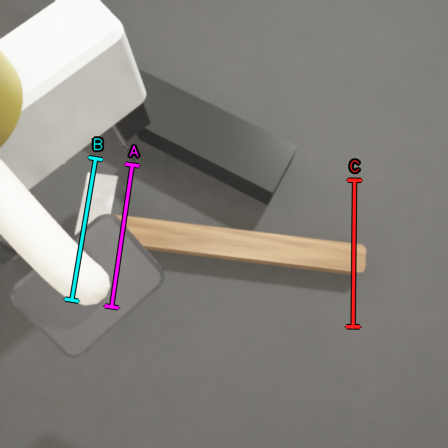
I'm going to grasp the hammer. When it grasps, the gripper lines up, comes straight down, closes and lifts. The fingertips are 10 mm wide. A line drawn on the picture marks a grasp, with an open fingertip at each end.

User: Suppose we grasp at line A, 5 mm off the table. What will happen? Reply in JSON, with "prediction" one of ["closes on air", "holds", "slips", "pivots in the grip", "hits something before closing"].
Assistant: {"prediction": "holds"}
